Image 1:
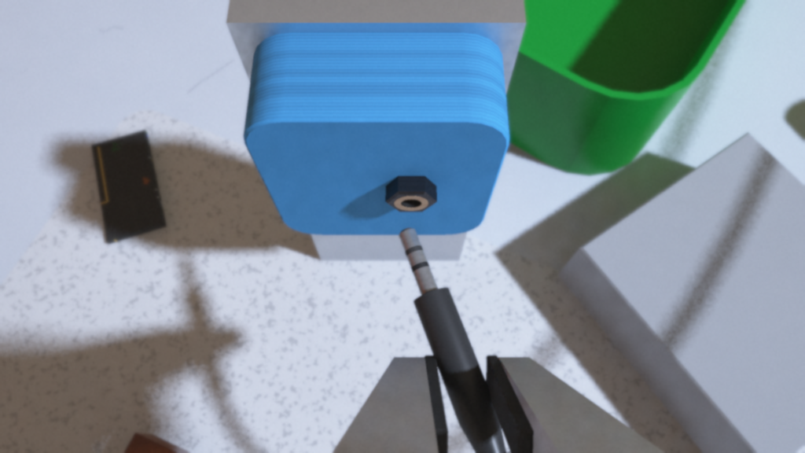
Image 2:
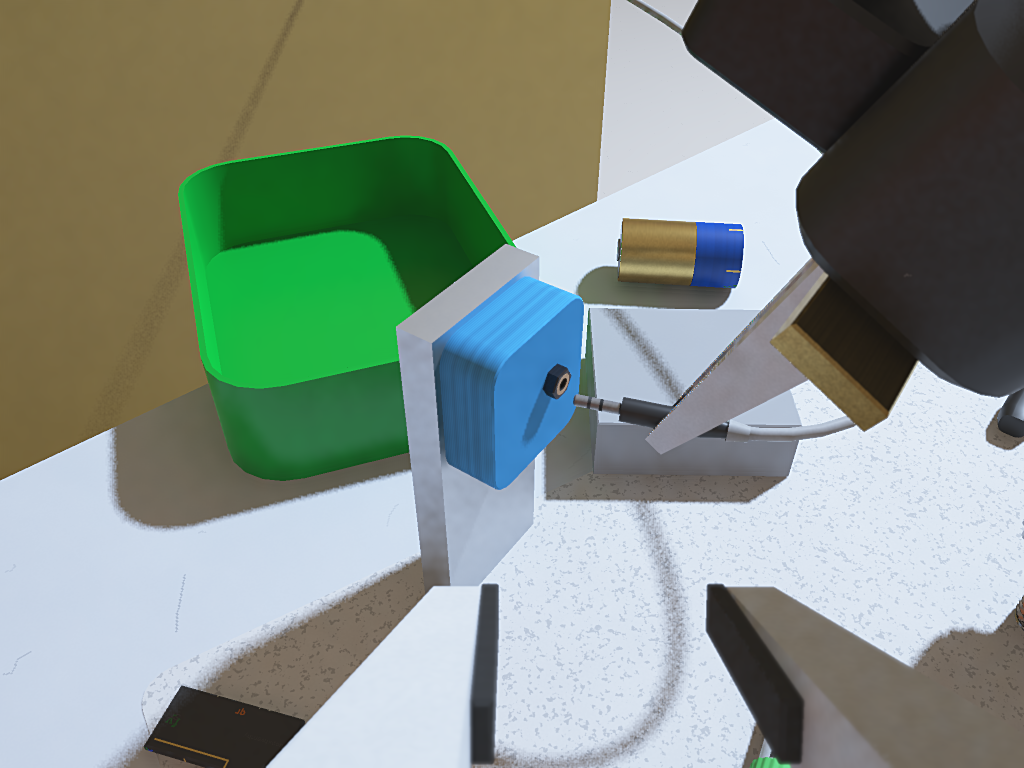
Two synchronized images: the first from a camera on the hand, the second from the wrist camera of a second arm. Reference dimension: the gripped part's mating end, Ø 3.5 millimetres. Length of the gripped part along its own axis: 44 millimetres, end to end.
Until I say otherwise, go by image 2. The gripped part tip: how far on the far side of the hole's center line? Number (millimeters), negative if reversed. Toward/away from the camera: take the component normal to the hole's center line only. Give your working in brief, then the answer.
Image 2: leading end at (573, 399), hole at (562, 384)
Image 1: leading end at (406, 230), hole at (411, 203)
Let g be the gap along the axis, d the offset away from image 2's camera, and s the offset downward in image 2
s ≈ 2.8 mm
In image 2 it looks 4.7 mm out along the axis: 0.92 g + 0.39 d = 4.7
In image 1 it looks -1.1 mm across the axis (right is positive): 0.69 d - 0.73 s = -1.1
Solving: g = 4.5 mm, d = 1.4 mm
Answer: 1.4
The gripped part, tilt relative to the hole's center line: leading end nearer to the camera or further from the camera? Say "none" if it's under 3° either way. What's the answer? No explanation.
Nearer
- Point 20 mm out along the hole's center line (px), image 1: (411, 302)
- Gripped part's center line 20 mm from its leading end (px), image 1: (442, 324)
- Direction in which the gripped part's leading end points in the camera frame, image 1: [-0.34, -0.88, 0.34]
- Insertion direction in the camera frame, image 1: [0.00, -0.92, 0.39]
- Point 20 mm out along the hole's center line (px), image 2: (622, 410)
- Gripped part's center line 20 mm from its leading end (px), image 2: (641, 413)
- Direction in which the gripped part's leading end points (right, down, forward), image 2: [-0.96, -0.19, 0.18]
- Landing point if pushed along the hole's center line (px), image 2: (560, 393)
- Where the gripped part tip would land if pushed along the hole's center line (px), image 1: (406, 209)
